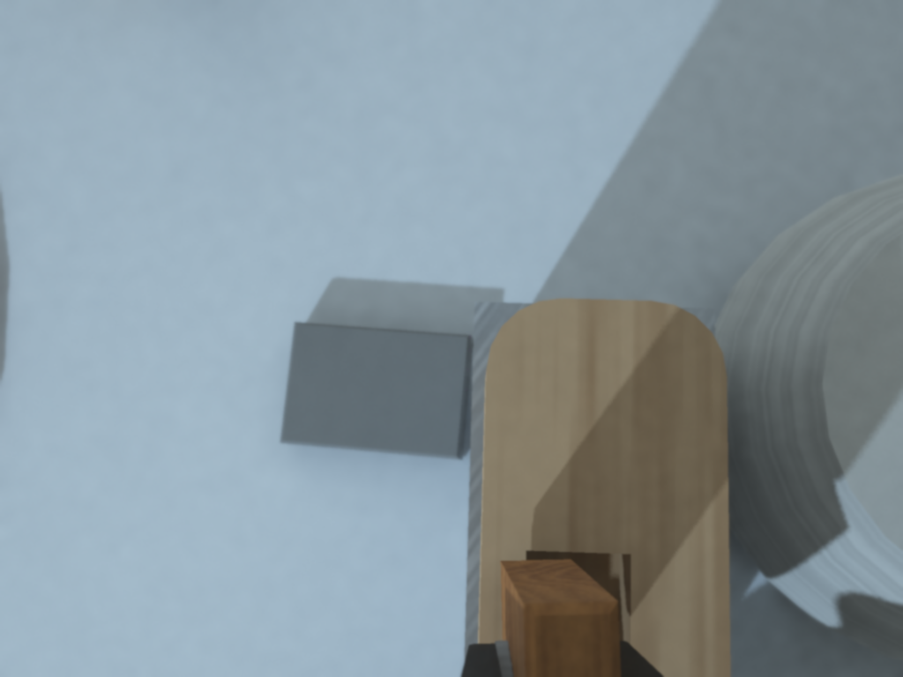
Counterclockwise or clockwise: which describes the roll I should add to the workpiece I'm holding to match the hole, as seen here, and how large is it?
Clockwise, 3°.
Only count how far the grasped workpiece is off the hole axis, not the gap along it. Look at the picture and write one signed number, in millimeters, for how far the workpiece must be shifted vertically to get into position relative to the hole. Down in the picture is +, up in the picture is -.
+2 mm
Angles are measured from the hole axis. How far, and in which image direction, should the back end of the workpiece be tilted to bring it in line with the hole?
2° to the left
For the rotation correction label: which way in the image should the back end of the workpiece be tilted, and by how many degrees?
Left, 2°
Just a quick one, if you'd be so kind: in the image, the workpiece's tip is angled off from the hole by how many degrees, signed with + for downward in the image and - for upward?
-3°
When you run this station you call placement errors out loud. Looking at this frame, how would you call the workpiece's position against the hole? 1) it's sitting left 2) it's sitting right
1
